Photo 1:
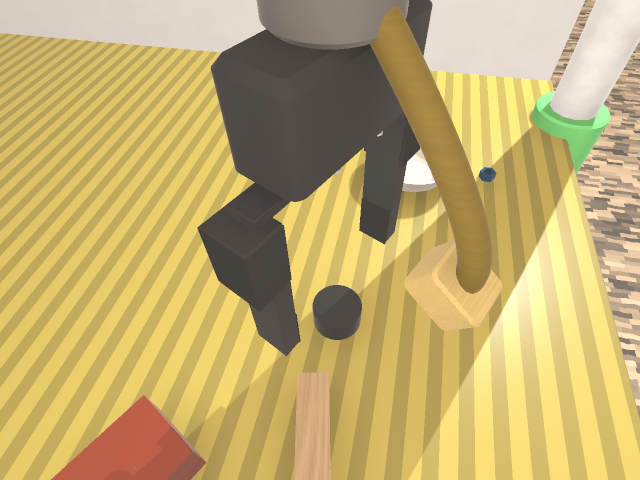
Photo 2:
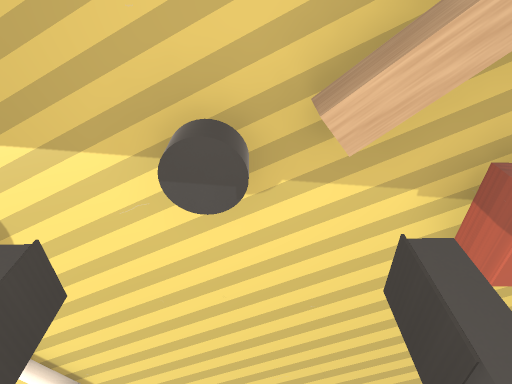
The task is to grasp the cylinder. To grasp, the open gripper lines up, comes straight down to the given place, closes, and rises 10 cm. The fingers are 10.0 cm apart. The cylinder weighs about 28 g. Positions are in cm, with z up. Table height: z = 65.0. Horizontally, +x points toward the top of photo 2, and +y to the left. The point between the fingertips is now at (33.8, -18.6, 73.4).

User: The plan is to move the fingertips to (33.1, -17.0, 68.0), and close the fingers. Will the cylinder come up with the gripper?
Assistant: No.
